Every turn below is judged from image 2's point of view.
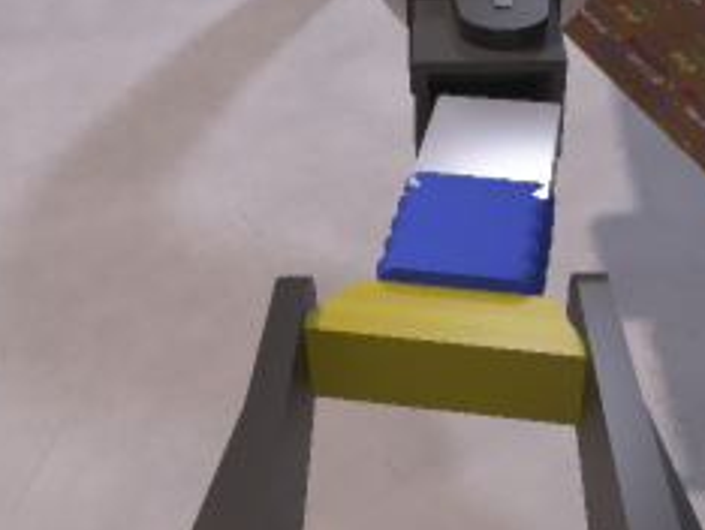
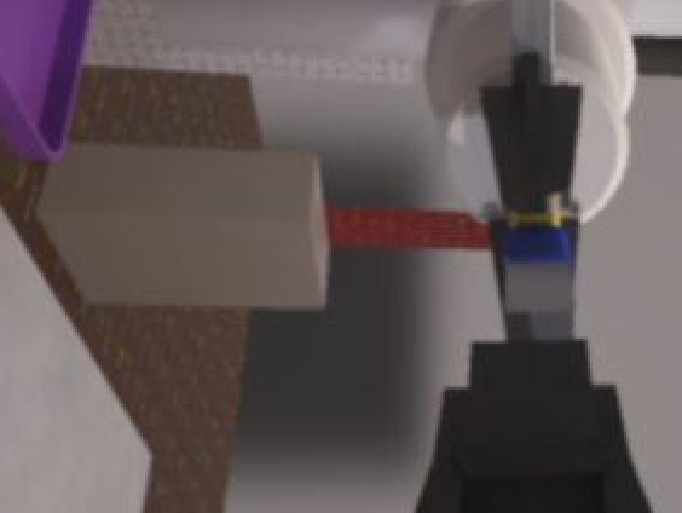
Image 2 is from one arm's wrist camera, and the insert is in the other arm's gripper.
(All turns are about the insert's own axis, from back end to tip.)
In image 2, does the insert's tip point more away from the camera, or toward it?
Toward
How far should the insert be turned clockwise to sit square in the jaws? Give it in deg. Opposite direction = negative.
0
